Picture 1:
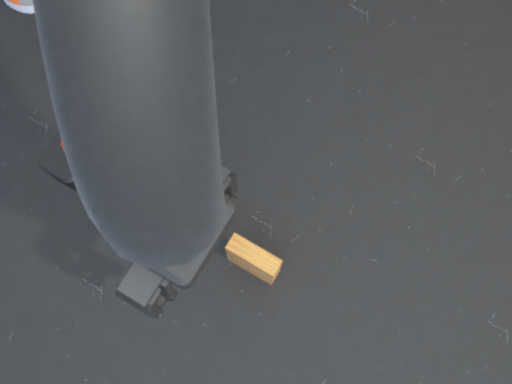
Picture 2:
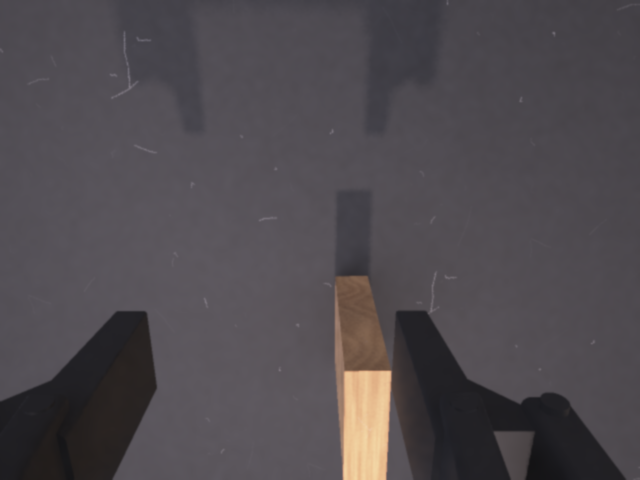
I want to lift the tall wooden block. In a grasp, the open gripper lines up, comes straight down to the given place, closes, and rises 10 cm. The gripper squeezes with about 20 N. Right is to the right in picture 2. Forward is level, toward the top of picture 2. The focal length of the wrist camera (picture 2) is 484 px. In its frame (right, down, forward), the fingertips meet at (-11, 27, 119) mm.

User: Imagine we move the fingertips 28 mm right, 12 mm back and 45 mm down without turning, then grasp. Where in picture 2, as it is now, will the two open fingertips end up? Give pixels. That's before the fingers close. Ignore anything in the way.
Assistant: (280, 307) and (452, 307)

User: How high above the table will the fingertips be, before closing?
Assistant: 44 mm

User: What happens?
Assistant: It's held firmly, and lifts cleanly.
